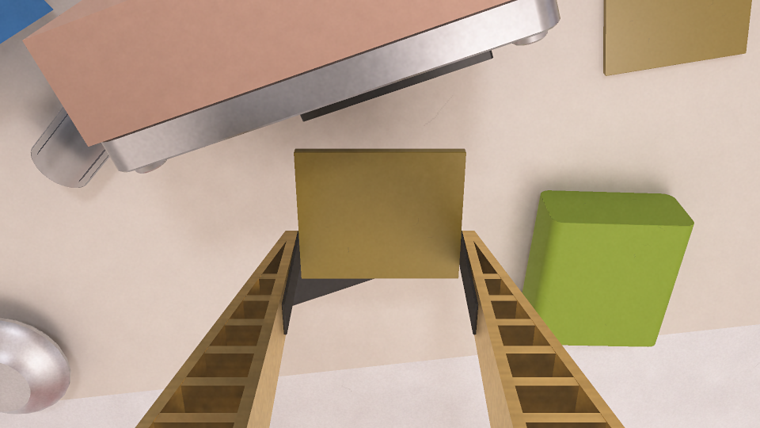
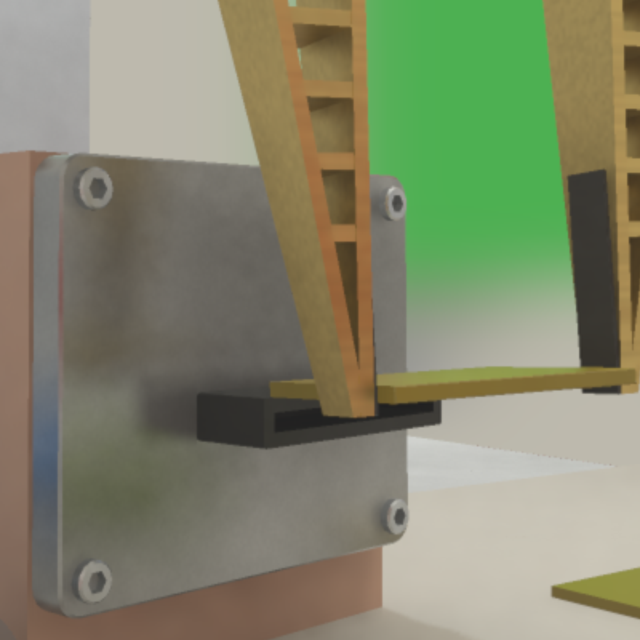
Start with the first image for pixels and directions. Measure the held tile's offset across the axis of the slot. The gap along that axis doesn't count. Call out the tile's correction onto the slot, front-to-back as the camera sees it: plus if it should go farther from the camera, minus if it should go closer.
+6 mm

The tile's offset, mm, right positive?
-9 mm

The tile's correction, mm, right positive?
9 mm

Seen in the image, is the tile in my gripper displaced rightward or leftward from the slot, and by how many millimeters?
Leftward, 9 mm

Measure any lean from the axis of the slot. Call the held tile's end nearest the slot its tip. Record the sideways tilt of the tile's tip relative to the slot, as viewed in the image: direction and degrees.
Right, 19°

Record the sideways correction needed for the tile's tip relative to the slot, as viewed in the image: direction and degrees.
Left, 19°
